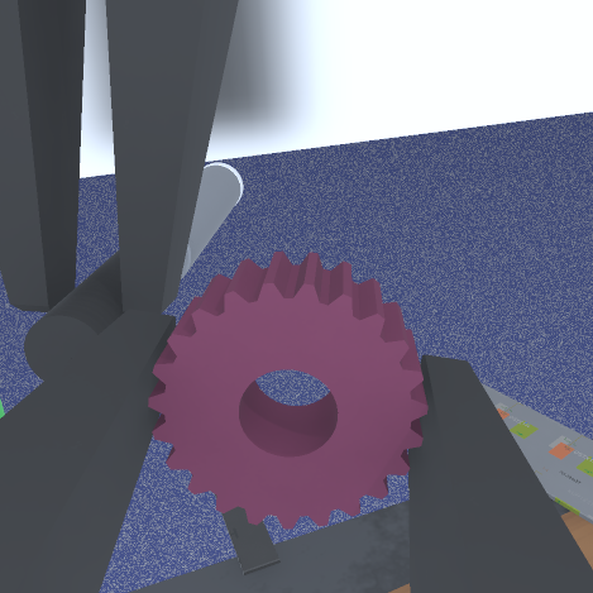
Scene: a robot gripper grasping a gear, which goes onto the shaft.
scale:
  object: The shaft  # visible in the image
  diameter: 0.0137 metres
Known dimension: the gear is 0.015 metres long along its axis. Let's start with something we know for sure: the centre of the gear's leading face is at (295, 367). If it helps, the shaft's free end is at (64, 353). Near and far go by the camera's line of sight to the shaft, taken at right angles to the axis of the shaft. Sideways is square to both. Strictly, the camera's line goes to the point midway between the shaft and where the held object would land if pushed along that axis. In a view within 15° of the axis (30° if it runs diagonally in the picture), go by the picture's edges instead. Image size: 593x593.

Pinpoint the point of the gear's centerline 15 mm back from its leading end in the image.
(288, 414)
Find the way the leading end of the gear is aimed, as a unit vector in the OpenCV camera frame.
[0.00, -0.34, 0.94]
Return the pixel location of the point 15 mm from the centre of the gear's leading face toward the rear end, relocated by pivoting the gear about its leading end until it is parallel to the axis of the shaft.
(288, 414)
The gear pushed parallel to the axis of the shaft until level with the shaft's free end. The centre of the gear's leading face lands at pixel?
(297, 355)
